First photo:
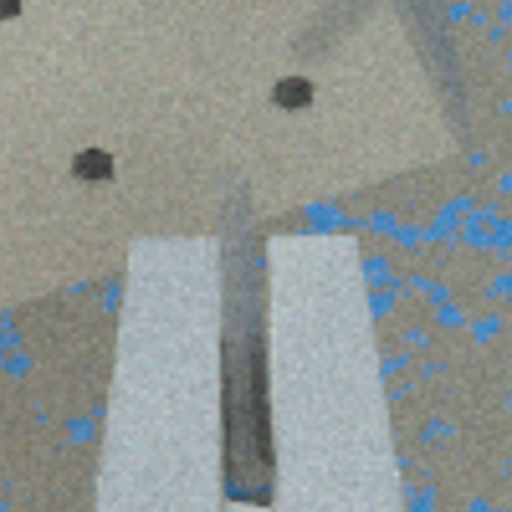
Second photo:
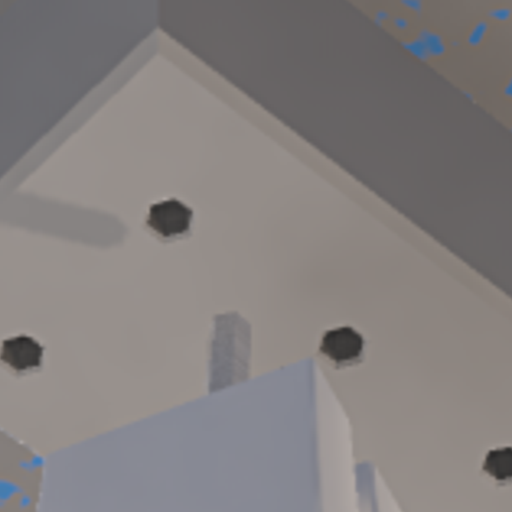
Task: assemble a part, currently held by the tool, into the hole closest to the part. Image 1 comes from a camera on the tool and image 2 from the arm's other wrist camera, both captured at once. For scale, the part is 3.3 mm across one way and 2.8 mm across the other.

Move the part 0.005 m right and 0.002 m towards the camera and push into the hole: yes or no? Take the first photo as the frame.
No. Tilt the part's rear end 2° left and 2° away from the camera, pivoting on its tip. Turn it 4° counterclockwise, as seen from its rear end. Then make that move, and guide it straight in.
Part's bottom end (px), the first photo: (229, 183)
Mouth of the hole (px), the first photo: (293, 95)
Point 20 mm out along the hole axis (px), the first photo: (304, 263)
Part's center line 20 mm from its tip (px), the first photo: (243, 361)
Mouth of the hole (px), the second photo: (169, 220)
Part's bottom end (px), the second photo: (230, 327)
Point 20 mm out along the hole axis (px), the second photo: (165, 400)
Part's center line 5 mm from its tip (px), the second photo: (227, 371)
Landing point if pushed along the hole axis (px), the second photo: (228, 260)
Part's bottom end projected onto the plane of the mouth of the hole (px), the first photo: (229, 121)
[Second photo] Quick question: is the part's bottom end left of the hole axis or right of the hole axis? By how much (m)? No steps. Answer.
0.005 m right
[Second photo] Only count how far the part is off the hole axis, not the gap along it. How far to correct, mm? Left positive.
5 mm
